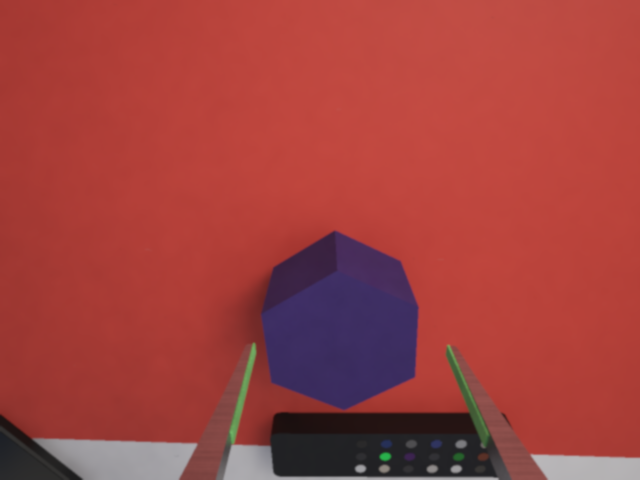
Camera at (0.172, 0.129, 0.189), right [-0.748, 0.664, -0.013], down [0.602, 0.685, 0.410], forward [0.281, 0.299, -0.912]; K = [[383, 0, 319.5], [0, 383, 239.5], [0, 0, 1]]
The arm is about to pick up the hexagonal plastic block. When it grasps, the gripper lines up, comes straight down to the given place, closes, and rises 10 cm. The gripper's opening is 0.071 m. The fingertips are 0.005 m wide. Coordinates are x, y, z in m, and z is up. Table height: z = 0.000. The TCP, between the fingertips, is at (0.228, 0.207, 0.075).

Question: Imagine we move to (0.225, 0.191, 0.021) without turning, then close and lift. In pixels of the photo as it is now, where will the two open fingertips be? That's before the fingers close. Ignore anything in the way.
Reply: (253, 249) and (399, 250)

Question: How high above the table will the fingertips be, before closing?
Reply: 0.021 m

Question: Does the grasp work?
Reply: No

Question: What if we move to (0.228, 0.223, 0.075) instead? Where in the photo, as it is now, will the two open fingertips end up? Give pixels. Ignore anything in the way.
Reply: (283, 371) and (468, 373)
